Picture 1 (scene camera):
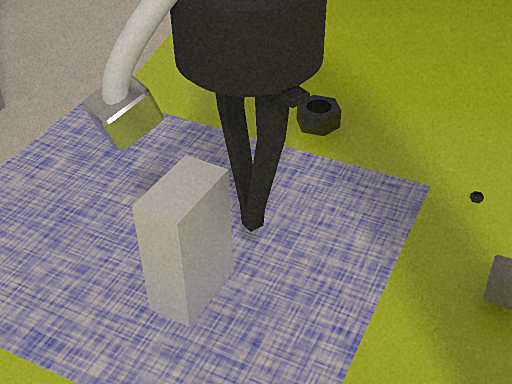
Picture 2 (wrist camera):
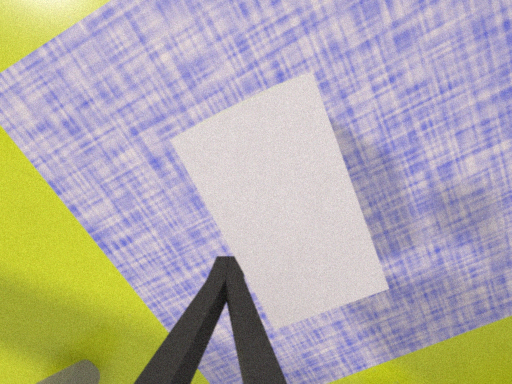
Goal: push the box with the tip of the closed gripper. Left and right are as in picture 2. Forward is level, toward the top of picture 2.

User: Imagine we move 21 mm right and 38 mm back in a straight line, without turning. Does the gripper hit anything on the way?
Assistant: No
